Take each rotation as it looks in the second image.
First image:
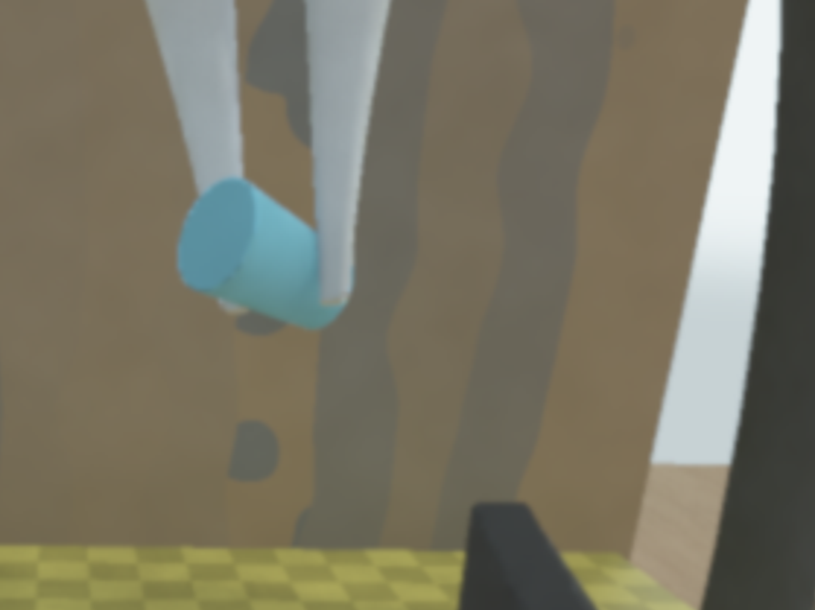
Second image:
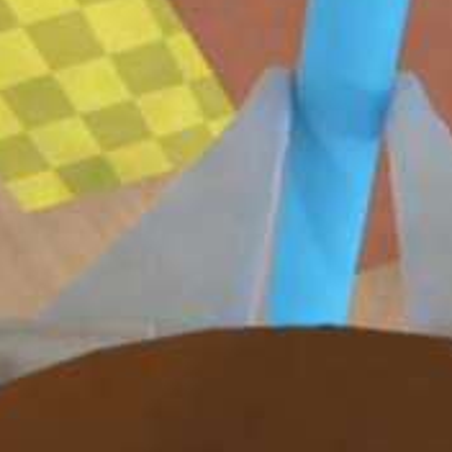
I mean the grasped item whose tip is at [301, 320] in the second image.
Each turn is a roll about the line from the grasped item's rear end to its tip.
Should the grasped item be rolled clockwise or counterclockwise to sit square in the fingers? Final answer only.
Clockwise

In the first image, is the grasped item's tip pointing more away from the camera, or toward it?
Toward
